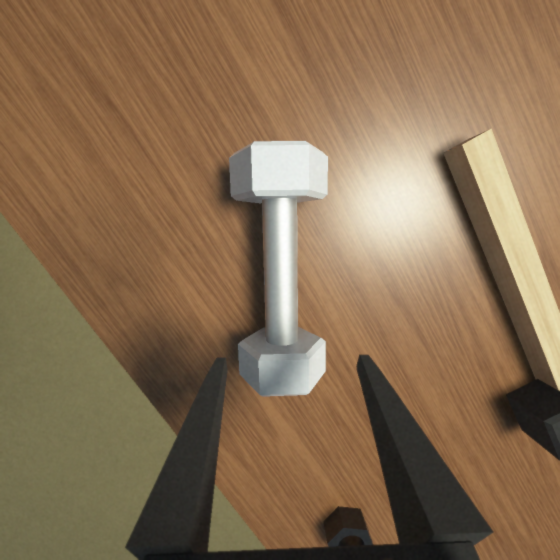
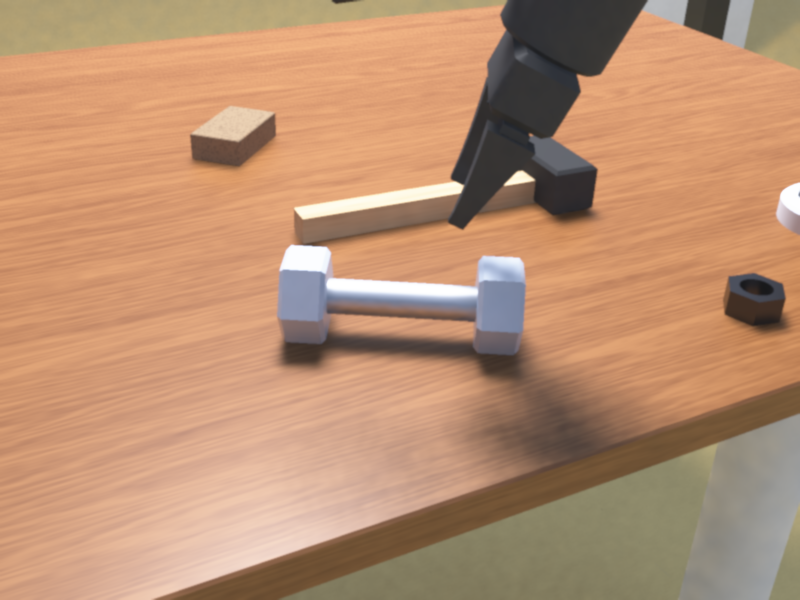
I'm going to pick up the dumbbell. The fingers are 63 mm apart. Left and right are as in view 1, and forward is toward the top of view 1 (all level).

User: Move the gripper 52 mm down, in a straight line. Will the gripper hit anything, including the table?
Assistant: No

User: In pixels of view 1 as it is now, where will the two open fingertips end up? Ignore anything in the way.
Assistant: [238, 326] and [334, 324]

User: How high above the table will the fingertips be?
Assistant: 50 mm
